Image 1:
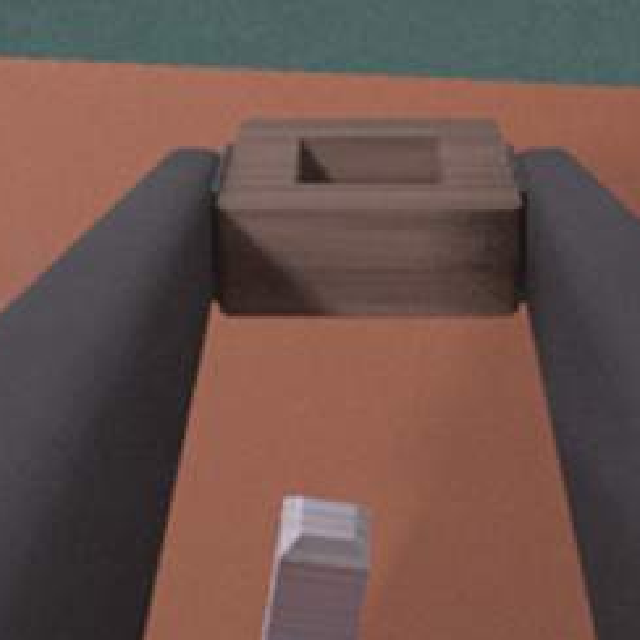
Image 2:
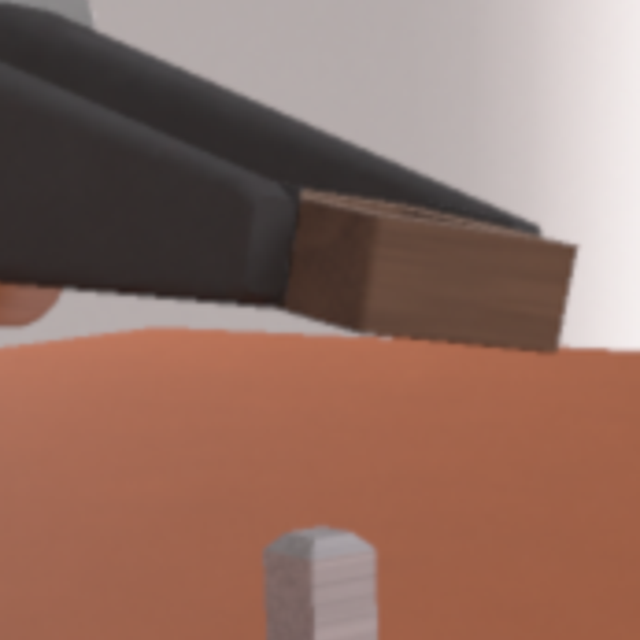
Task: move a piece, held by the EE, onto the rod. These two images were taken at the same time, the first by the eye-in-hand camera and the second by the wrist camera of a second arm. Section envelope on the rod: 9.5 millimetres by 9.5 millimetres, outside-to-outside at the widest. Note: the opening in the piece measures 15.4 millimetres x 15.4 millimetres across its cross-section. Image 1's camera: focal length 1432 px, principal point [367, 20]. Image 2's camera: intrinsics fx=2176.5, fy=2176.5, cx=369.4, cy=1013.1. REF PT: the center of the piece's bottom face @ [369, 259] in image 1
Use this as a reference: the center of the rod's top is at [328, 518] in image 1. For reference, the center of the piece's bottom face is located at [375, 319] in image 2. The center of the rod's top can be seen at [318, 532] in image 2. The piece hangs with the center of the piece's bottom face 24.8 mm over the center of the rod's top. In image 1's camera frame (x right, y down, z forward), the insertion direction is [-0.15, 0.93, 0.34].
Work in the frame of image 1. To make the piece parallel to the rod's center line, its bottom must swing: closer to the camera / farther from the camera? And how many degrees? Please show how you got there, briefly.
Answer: If it were straight, the piece would be seen about 61° from end-on
It's seen about 67° from end-on
Its rear end leans 67 - 61 = 6° farther from the camera, so its bottom points closer to the camera
Final answer: 6 degrees farther
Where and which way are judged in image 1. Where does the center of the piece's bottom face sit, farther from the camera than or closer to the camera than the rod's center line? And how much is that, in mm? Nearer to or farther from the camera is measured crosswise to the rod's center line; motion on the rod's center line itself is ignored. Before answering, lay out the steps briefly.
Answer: Image 1: bottom at [369, 259], rod at [328, 518]
Image 2: bottom at [375, 319], rod at [318, 532]
Let g be the gap along the axis, d the offset away from image 1's camera, and s the offset to the right in image 1
s ≈ -0.5 mm
In image 1 it looks 26.8 mm out along the axis: 0.77 g + 0.63 d = 26.8
In image 2 it looks 22.7 mm out along the axis: 0.98 g - 0.15 d - 0.1 s = 22.7
Solving: g = 25.0 mm, d = 12.0 mm
Final answer: 12.0 mm farther
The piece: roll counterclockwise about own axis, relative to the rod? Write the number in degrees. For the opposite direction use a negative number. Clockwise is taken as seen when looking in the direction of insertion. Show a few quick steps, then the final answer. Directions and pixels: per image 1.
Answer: Across its bottom, its midline runs from [231, 259] to [506, 259]
Matched to the rod, that would run from [231, 259] to [506, 259]
So it's rolled about 0°
Final answer: 0
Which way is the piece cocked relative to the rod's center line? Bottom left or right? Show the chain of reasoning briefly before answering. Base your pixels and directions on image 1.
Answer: Bottom at [369, 259]
10 mm back along its center line: [369, 172]
If it were straight, that would be at [383, 177]
The difference has a component of 15.1 px left
At about 9.43 px/mm, that's 15.1 / 9.43 = 1.6 mm
Its rear end leans asin(1.6 / 10) = 9° that way, so its bottom points right
Final answer: right
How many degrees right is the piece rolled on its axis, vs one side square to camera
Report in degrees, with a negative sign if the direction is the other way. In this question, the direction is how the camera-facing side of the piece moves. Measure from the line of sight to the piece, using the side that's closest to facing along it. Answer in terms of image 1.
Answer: 0
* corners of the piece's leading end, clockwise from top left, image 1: [243, 210], [494, 210], [520, 318], [218, 318]
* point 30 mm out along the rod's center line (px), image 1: [371, 274]
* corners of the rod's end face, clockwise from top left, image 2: [285, 532], [322, 526], [351, 532], [314, 538]
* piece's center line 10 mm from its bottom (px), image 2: [391, 224]
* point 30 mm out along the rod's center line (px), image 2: [310, 265]
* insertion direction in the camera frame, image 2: [0.02, 0.92, 0.38]
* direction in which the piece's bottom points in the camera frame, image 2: [-0.17, 0.91, 0.38]
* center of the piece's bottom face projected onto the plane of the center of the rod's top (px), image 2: [380, 546]
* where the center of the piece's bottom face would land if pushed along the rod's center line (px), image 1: [336, 448]
